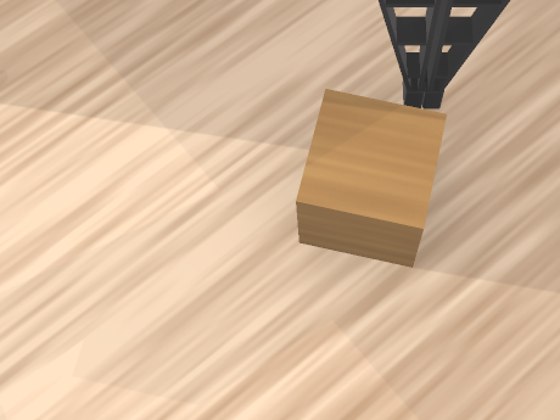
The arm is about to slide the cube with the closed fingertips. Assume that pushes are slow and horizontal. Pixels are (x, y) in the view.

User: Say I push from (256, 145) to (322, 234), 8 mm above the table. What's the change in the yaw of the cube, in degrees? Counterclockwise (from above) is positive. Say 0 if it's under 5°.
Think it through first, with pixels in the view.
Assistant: In the view, it goes mostly down.
The center of mass is at (370, 180). Projected to the push's height, it's at (368, 194).
The push's line passes left of the center of mass.
Pushing down, left of the center of mass, turns it counterclockwise.
Answer: 34
